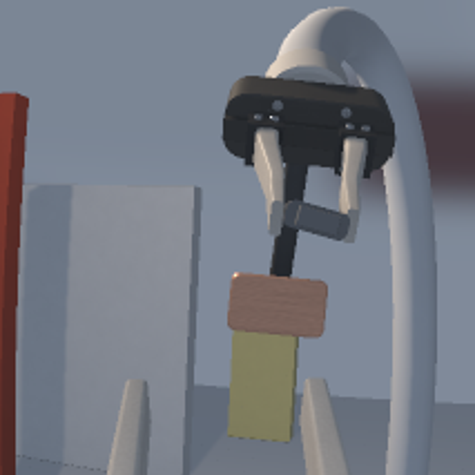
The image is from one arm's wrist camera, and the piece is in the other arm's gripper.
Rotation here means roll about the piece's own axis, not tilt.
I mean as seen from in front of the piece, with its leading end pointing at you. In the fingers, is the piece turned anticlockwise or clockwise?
clockwise
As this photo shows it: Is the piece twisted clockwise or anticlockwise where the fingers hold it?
clockwise
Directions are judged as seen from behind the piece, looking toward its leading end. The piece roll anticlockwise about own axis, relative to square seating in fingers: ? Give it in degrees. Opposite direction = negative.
+10
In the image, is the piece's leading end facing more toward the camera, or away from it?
toward
